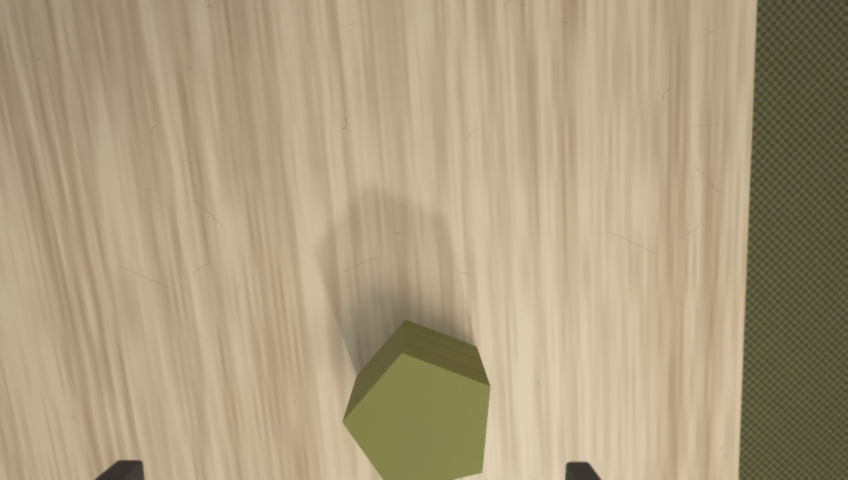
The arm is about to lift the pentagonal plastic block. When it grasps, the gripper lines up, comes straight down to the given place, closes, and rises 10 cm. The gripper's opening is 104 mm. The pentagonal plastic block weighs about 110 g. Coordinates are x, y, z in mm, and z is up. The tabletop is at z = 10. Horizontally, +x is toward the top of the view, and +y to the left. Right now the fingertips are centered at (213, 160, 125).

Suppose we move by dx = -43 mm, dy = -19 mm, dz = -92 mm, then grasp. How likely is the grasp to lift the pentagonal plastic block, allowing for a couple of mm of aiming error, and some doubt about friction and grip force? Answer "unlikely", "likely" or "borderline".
likely
